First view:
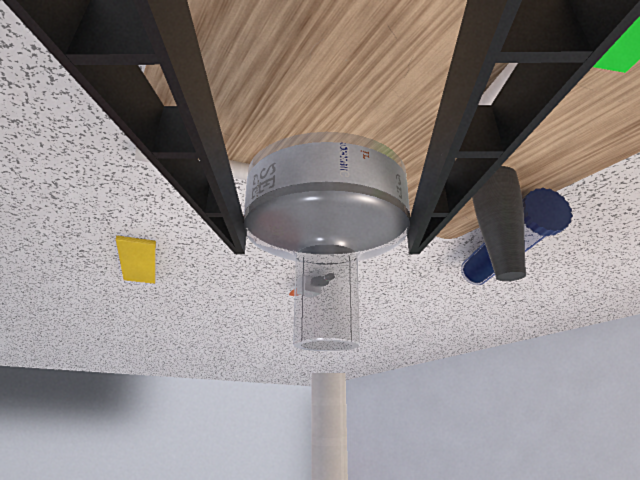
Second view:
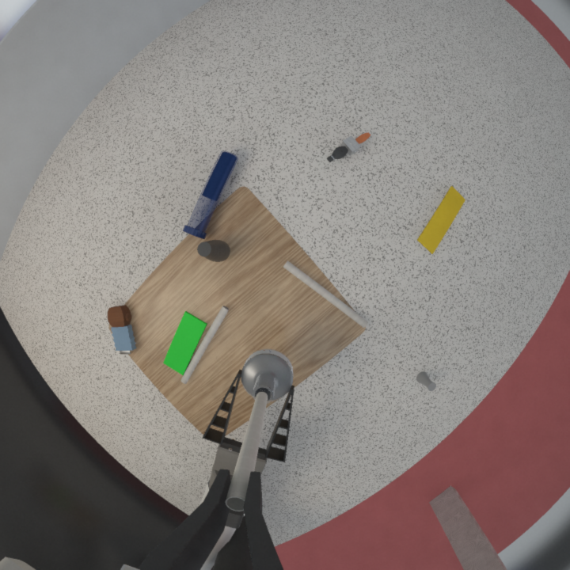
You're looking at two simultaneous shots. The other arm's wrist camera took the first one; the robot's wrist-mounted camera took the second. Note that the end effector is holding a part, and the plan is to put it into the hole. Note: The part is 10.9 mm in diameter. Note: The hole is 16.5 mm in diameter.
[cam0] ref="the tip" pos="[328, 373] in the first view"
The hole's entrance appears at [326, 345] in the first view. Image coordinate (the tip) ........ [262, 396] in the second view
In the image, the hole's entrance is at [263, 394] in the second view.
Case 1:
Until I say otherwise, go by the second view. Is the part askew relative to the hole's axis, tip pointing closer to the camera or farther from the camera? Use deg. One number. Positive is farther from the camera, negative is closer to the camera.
5.2
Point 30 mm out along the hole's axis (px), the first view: [326, 448]
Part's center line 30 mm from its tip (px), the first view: [329, 478]
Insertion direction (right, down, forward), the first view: [0.01, -0.92, 0.40]
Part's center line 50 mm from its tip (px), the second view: [256, 420]
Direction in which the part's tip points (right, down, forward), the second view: [0.00, 0.00, 1.00]
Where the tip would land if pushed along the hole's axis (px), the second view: [262, 393]
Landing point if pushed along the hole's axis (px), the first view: [328, 346]
